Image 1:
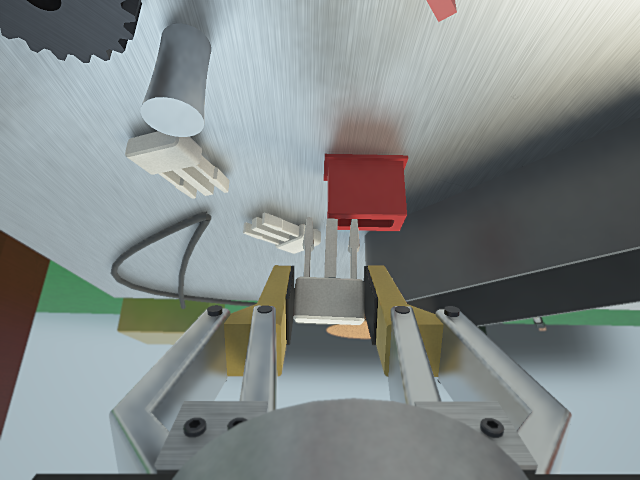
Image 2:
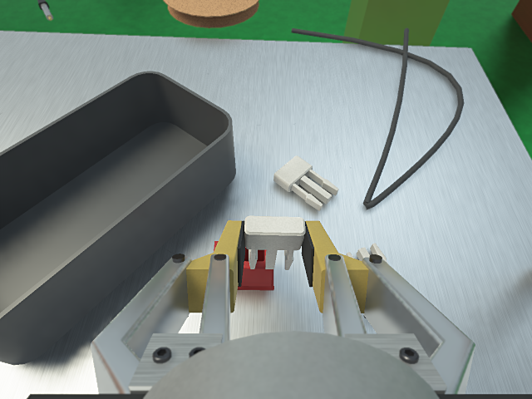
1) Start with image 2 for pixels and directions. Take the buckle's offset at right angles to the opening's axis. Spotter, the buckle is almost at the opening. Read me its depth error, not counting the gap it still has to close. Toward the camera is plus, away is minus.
+7 mm
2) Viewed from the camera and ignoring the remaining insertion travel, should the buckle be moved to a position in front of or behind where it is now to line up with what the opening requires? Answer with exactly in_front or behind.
behind
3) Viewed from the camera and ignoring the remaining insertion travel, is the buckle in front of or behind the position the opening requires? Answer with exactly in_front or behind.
in_front
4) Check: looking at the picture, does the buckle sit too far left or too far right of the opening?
Too far right
